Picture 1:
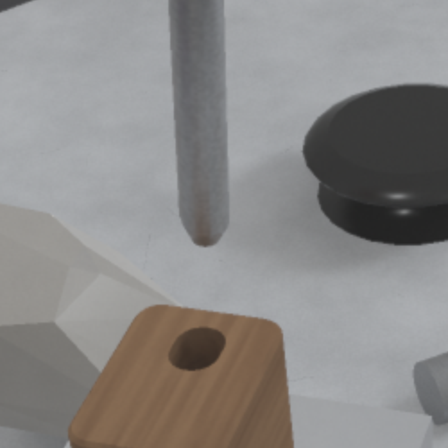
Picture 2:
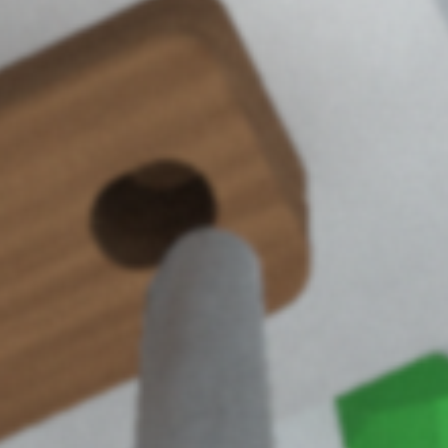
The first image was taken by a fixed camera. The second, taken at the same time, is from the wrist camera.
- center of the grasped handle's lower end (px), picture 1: x=204, y=235
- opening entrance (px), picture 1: x=197, y=348
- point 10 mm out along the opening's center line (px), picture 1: x=190, y=304
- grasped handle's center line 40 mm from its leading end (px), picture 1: x=196, y=28
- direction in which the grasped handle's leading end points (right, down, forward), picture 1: [0.02, 0.75, 0.67]
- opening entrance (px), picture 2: x=153, y=215
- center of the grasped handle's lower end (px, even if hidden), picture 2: x=202, y=273
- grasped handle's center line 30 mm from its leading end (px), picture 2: x=202, y=414
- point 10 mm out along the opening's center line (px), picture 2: x=146, y=241
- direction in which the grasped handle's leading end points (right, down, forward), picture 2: [0.00, -0.19, 0.98]
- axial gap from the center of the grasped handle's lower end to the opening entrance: 22 mm
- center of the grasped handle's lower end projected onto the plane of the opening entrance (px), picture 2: x=210, y=214
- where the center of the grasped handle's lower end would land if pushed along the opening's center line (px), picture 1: x=217, y=333
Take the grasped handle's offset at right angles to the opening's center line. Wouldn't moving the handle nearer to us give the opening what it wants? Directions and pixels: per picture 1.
Yes
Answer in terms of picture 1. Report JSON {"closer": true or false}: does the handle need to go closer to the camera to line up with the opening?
{"closer": true}
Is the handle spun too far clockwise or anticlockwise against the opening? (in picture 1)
anticlockwise
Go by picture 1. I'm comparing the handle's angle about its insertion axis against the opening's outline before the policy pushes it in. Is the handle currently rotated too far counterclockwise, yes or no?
Yes.
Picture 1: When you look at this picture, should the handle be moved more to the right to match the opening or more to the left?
left
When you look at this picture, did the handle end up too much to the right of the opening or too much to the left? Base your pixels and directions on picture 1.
right
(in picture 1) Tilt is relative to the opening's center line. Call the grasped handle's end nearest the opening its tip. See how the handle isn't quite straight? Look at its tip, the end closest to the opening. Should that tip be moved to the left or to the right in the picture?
Right
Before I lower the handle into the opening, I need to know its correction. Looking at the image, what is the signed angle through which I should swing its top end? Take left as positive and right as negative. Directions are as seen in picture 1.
4°
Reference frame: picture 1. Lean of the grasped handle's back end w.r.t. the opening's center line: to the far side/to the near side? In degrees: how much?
near side, 2 degrees
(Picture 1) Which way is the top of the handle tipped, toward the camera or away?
toward
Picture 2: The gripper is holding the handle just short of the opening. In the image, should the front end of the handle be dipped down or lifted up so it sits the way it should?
down
